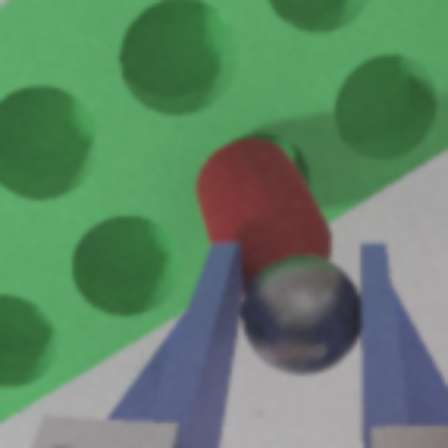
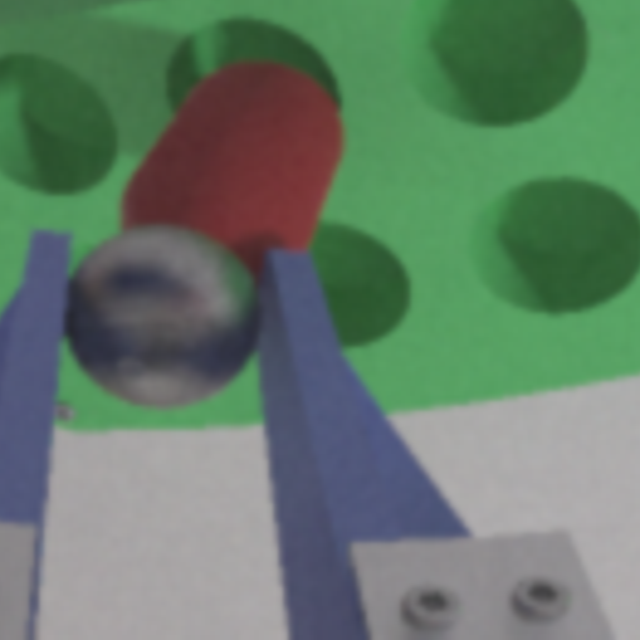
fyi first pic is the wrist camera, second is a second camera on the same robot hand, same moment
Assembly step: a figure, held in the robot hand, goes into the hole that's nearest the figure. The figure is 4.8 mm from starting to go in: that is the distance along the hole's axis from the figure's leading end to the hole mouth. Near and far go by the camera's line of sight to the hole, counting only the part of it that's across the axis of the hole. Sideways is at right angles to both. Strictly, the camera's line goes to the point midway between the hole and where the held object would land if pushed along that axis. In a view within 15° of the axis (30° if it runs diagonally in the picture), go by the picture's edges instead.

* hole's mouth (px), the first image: (257,187)
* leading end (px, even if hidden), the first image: (246,185)
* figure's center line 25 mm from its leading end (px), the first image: (270,241)
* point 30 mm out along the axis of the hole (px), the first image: (289,239)
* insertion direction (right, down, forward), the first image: [-0.32, -0.33, 0.89]
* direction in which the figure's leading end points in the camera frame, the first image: [-0.29, -0.43, 0.85]
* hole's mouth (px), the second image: (251,96)
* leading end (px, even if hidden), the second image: (263,132)
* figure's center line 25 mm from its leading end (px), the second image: (220,212)
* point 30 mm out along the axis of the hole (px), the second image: (189,204)
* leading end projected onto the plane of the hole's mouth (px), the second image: (271,116)
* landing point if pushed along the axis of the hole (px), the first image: (242,178)
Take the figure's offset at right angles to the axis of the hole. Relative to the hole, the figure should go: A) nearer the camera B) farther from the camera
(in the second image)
A
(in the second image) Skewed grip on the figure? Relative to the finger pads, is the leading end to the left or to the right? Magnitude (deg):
17 deg right
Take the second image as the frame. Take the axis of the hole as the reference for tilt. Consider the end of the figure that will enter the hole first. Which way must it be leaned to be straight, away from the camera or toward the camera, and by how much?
Toward the camera, 6°
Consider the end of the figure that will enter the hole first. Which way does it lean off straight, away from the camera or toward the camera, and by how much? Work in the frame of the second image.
Away from the camera, 6°
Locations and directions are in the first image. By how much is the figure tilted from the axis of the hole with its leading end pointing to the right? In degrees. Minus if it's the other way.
4
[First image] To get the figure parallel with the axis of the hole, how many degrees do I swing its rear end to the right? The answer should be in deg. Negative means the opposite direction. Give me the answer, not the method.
4
